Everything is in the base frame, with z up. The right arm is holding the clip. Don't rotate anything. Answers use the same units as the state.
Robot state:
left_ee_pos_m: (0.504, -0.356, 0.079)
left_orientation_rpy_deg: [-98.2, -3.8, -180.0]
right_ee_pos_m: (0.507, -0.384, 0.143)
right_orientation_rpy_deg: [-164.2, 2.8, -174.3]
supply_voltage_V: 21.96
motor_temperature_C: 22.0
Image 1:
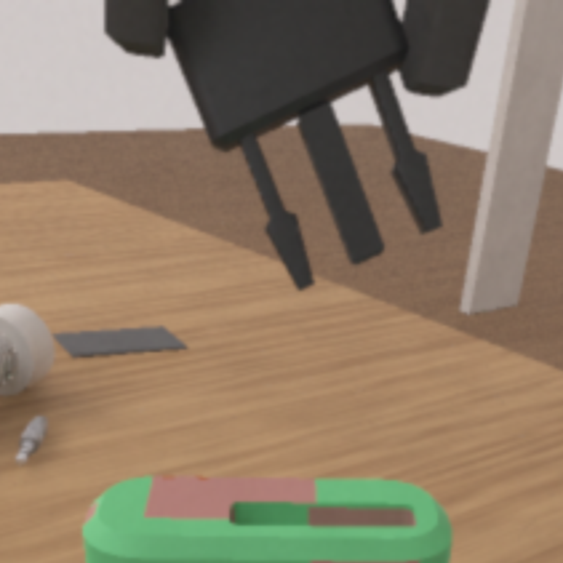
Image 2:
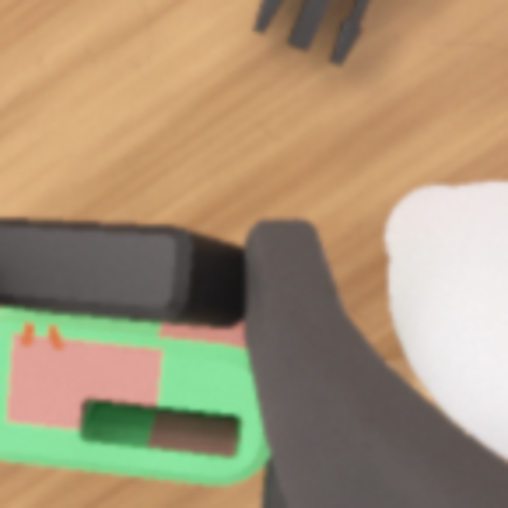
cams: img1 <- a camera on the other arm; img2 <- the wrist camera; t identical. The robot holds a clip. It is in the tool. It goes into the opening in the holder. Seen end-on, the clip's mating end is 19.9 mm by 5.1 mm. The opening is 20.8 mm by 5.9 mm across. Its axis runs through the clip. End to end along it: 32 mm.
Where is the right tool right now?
(0.507, -0.384, 0.143)
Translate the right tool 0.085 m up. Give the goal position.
(0.507, -0.384, 0.228)
